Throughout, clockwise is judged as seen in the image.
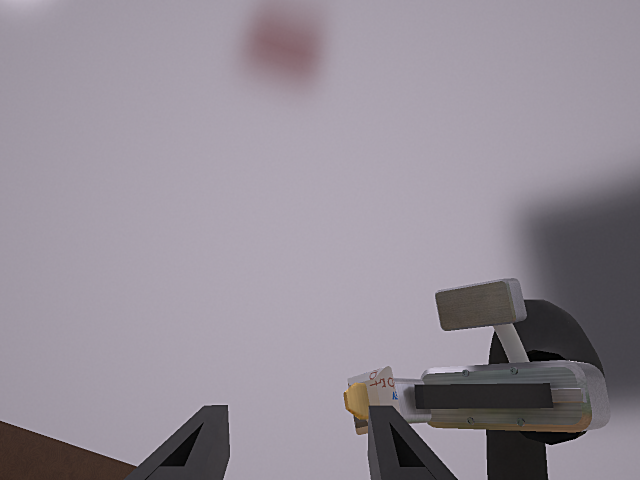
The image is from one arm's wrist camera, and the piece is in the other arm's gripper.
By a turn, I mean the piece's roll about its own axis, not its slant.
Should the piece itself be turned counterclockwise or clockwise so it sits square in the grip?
clockwise
